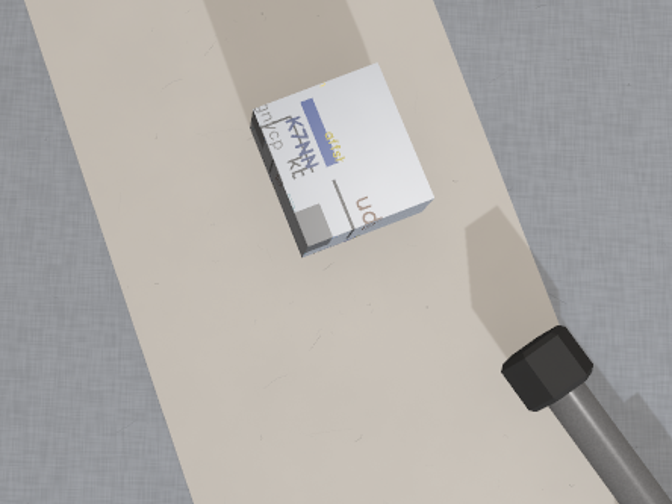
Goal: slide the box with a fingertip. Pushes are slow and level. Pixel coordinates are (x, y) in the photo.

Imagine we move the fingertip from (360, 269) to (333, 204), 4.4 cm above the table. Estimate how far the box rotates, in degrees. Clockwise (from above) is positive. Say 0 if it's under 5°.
18
